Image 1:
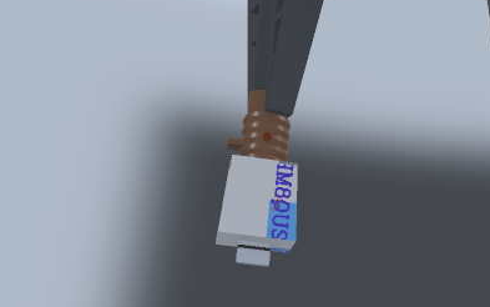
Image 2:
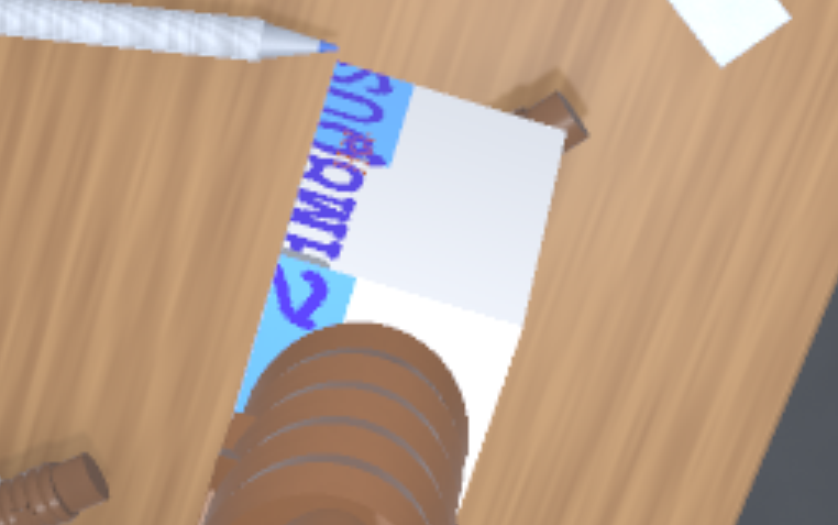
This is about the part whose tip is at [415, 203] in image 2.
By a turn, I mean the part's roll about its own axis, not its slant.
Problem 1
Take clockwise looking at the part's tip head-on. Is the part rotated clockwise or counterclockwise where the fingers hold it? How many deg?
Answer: 17.1° counterclockwise
